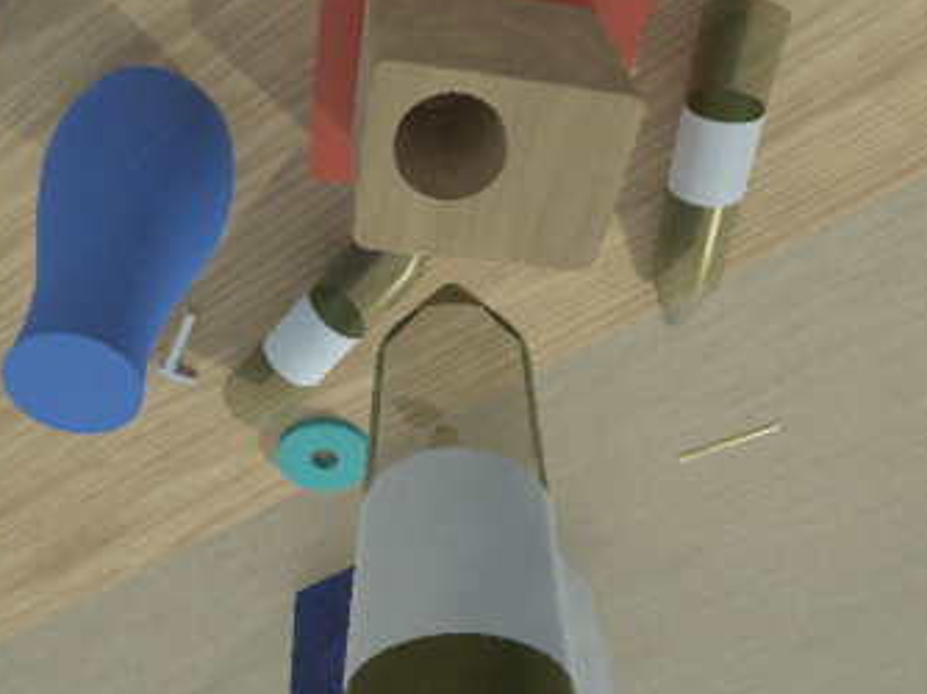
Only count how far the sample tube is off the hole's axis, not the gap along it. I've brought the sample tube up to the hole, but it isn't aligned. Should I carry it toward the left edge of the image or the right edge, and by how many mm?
The right edge, 4.5 mm

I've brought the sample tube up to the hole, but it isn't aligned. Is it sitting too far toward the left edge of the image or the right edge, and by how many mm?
The left edge, 4.5 mm

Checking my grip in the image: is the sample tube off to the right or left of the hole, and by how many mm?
Left, 4.5 mm

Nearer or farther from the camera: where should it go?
farther

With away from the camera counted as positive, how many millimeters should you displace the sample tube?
6.0 mm

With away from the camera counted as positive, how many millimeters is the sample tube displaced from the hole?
-6.0 mm

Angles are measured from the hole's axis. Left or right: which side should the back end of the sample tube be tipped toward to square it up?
Right

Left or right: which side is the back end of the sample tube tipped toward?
Left

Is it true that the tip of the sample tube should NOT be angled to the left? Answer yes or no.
no

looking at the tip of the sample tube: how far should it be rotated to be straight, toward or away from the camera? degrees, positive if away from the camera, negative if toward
-6°

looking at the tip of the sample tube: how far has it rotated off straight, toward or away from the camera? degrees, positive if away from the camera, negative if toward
+6°

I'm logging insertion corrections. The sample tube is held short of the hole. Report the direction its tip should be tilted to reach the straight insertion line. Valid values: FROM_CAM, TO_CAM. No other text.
TO_CAM
